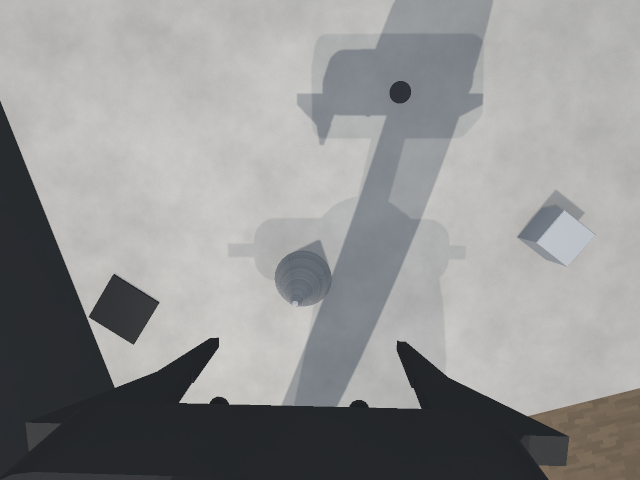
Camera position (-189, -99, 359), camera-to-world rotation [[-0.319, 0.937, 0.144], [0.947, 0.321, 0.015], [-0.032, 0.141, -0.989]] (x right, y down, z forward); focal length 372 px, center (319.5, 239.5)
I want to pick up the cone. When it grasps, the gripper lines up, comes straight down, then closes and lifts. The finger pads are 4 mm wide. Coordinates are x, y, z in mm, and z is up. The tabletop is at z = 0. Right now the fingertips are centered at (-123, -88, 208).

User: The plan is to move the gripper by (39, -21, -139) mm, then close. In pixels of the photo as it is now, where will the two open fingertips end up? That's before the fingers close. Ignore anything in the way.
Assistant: (232, 306) and (325, 307)

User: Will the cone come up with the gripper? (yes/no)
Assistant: no

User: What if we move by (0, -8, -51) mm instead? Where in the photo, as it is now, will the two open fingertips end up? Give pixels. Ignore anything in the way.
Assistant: (233, 300) and (367, 302)

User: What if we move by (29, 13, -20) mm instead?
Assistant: (240, 387) and (394, 391)

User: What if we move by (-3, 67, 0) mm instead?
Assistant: (368, 383) and (547, 387)

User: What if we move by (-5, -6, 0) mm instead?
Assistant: (208, 328) and (386, 331)
